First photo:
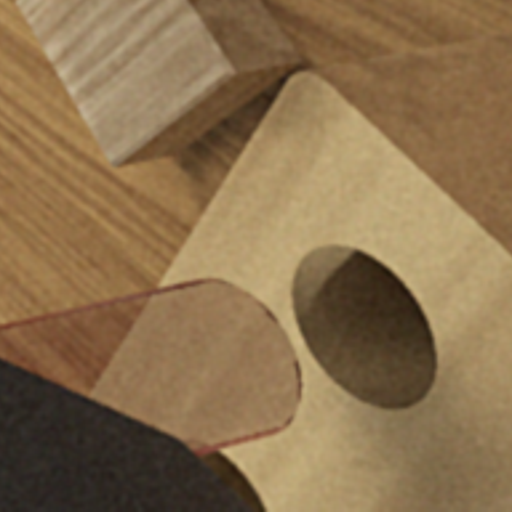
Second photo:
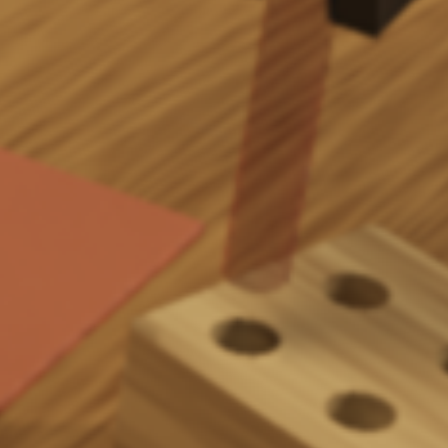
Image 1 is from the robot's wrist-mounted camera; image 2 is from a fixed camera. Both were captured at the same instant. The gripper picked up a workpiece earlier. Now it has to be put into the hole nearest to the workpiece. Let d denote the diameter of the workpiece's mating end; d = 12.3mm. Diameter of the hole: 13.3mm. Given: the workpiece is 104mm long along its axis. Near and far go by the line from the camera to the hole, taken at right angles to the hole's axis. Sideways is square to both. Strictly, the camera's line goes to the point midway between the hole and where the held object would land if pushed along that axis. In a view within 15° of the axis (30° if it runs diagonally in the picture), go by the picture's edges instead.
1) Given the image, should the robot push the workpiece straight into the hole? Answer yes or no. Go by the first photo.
Yes. It's lined up and straight, so slide it straight in.
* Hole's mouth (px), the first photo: (360, 325)
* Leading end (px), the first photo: (241, 353)
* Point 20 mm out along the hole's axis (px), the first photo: (168, 373)
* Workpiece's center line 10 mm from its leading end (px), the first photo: (142, 378)
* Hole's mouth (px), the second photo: (245, 336)
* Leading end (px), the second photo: (254, 276)
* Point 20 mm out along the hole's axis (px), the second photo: (261, 242)
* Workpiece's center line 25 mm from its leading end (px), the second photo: (276, 154)
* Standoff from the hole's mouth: 0.013 m
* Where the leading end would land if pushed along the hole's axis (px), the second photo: (244, 336)
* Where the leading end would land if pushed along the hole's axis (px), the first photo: (361, 324)
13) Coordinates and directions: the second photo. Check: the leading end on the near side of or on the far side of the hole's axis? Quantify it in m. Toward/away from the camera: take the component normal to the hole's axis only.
0.000 m
